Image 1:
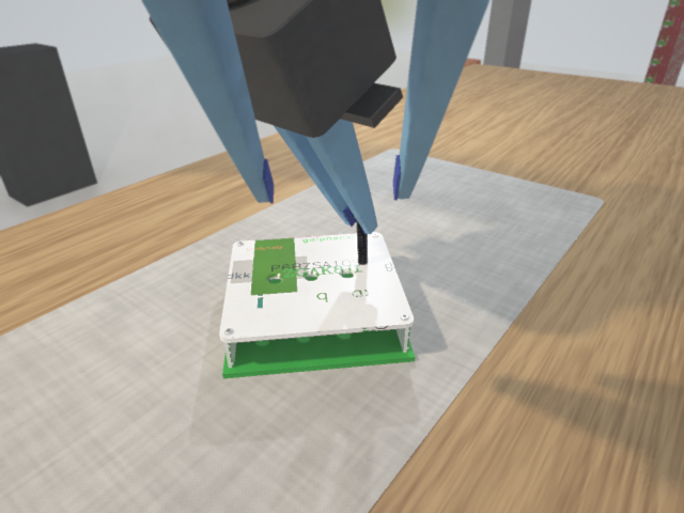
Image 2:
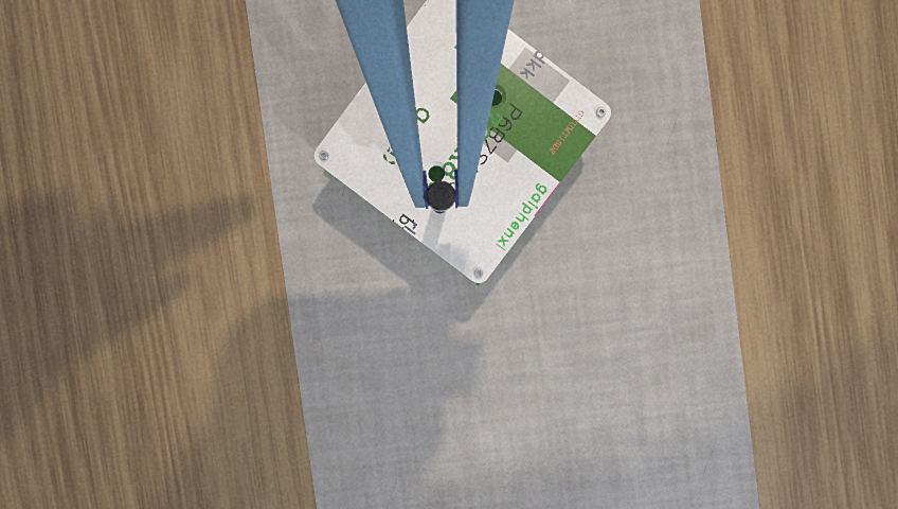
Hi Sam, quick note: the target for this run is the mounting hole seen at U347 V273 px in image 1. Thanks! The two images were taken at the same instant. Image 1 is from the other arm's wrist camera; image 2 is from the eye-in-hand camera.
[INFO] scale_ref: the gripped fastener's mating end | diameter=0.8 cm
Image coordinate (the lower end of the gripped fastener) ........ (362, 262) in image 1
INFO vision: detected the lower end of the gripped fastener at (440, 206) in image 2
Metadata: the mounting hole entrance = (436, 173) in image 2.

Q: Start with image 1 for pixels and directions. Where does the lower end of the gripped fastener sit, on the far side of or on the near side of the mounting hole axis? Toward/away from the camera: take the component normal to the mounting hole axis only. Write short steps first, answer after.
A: Tip at (362, 262), mounting hole at (347, 273)
Gap along the axis ≈ 0.3 mm
Pushed straight in, it lands at (362, 262)
Its miss has a component of 10.7 px to the far side
Scale that way ≈ 0.79 px/mm
Offset = 10.7 / 0.79 = 13.5 mm
=> Far side
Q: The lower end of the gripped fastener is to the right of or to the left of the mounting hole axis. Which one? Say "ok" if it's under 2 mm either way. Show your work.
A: Tip at (362, 262), mounting hole at (347, 273)
Gap along the axis ≈ 0.3 mm
Pushed straight in, it lands at (362, 262)
Its miss has a component of 15.3 px right
Scale that way ≈ 1.43 px/mm
Offset = 15.3 / 1.43 = 10.7 mm
=> Right
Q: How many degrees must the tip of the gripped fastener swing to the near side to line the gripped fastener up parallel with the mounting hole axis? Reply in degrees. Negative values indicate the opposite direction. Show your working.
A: Tip at (362, 262)
20 mm back along its center line: (362, 237)
If it were straight, that would be at (363, 237)
The difference has a component of 0.4 px to the far side
At about 0.72 px/mm, that's 0.4 / 0.72 = 0.6 mm
Its back end leans asin(0.6 / 20) = 2° that way, so its tip points to the near side
=> -2
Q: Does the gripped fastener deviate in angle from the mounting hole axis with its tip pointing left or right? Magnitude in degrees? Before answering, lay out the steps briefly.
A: Tip at (362, 262)
20 mm back along its center line: (362, 237)
If it were straight, that would be at (363, 237)
The difference has a component of 1.0 px left
At about 1.45 px/mm, that's 1.0 / 1.45 = 0.7 mm
Its back end leans asin(0.7 / 20) = 2° that way, so its tip points right
=> Right, 2°
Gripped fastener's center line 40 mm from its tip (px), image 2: (440, 196)
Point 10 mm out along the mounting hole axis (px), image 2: (435, 169)
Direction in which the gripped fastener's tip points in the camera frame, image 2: [-0.03, -0.02, 1.00]
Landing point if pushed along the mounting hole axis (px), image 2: (440, 206)
